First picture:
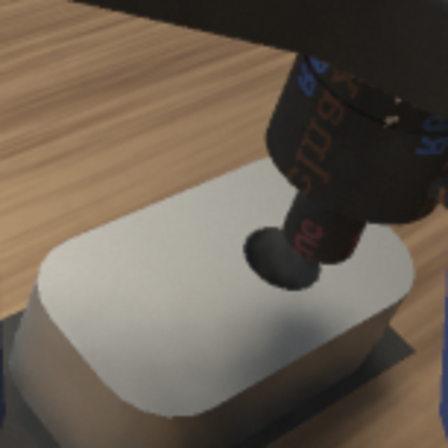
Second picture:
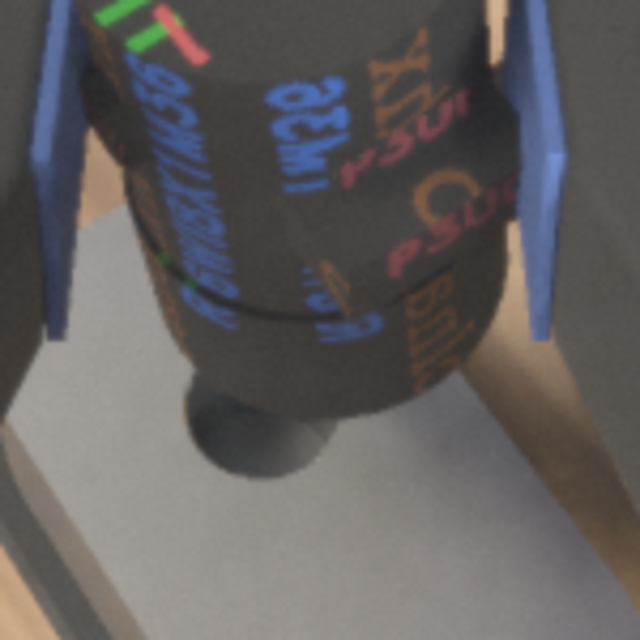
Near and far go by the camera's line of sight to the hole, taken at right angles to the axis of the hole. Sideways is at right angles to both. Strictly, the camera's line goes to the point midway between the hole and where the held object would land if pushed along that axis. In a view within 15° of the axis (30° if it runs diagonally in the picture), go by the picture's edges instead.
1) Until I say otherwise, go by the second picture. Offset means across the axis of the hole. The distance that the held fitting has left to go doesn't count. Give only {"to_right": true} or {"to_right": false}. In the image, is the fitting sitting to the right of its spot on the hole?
{"to_right": true}

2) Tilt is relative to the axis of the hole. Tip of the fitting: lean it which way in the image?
Left

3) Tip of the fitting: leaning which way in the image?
Right
